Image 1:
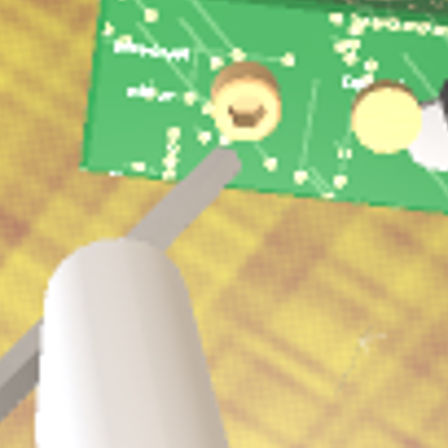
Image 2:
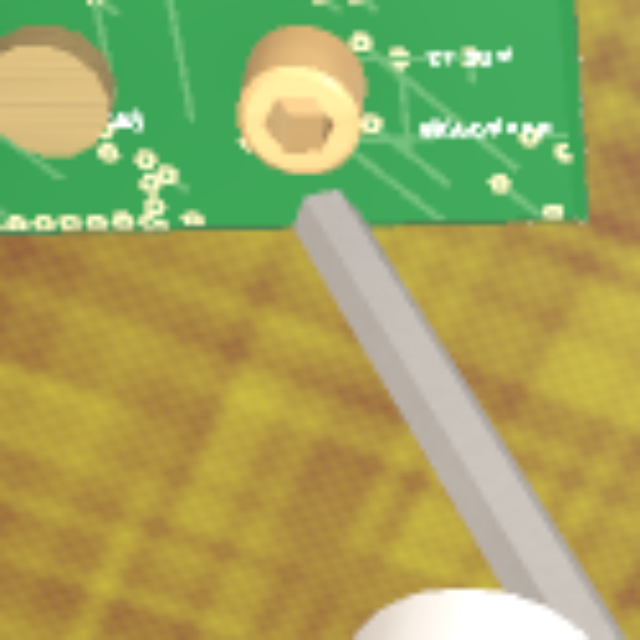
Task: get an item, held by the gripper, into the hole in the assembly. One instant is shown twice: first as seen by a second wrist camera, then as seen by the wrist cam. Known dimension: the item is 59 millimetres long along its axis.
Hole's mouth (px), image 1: (247, 111)
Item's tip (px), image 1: (224, 162)
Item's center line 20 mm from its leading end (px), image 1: (148, 240)
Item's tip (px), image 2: (325, 217)
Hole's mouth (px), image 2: (298, 124)
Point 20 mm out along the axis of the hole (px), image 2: (265, 320)
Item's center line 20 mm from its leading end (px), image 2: (446, 419)
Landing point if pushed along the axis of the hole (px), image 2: (340, 109)
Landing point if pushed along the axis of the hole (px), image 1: (221, 116)
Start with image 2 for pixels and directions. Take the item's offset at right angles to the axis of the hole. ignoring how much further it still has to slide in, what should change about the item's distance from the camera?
make it farther
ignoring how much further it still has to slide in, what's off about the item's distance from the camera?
it's too close
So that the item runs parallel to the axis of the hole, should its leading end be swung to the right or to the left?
Right
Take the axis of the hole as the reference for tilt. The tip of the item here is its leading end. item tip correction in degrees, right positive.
19
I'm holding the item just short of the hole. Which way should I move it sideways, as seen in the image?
Left.
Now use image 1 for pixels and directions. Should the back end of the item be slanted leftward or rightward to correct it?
It should be slanted rightward.
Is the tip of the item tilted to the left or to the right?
The tip is tilted to the right.
